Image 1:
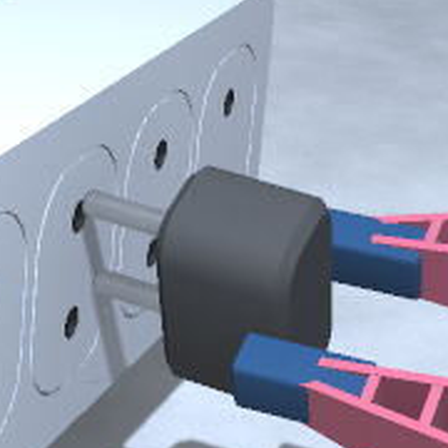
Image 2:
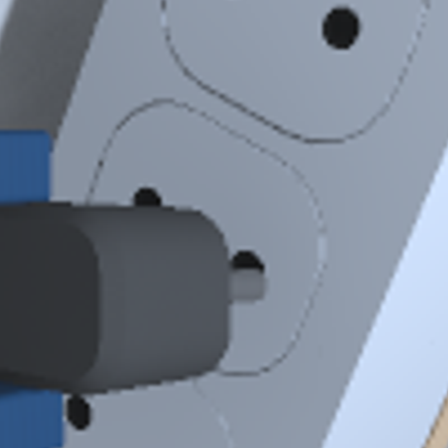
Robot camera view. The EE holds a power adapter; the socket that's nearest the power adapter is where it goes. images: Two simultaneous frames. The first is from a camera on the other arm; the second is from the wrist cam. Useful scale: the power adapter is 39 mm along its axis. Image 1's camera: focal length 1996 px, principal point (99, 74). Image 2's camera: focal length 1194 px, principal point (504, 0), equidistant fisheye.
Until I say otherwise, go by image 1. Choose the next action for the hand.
Swing the power adapter's rear end 4° up in the image, pivoting on its tip. Turn it 26° clockwise, as seen from its rear end. Shift the power adapter 5 mm down in the image and 3 mm towards the camera. Then guide it straight in.

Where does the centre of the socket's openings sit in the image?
(75, 270)

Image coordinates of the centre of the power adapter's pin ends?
(91, 241)

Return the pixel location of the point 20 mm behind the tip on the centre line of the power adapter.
(200, 275)

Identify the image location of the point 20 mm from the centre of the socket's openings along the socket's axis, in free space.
(188, 296)

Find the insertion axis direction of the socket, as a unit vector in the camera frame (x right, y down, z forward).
[-0.91, -0.18, 0.36]

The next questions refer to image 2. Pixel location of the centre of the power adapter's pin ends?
(201, 280)

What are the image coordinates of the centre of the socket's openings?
(195, 238)

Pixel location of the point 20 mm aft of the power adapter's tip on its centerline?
(104, 287)

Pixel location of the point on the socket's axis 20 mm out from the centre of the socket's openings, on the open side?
(102, 250)

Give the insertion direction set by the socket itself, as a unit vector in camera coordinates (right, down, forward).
[0.37, 0.09, 0.93]

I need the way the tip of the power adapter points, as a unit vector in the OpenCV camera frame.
[0.40, 0.15, 0.91]

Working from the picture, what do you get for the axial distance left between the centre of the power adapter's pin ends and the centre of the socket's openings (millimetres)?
1

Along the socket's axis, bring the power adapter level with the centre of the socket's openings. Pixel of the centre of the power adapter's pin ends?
(203, 280)

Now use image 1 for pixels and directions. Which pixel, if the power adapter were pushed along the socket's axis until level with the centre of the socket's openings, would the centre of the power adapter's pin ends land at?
(88, 240)
